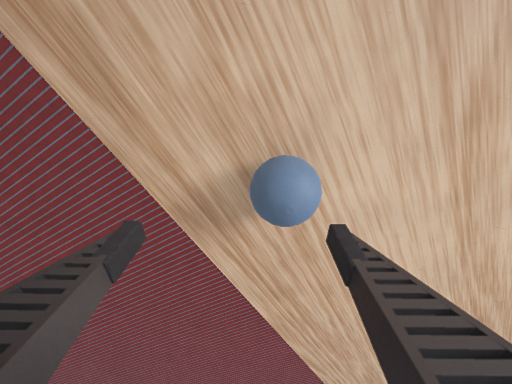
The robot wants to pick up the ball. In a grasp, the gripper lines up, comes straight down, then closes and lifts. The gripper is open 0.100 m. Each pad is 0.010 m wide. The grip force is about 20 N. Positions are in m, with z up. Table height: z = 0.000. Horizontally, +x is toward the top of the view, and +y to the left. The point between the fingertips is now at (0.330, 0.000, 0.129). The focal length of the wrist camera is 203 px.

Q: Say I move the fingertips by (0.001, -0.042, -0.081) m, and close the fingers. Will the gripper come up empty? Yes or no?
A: Yes

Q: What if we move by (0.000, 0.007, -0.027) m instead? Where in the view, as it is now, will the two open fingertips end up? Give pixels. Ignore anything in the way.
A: (154, 203) and (304, 206)
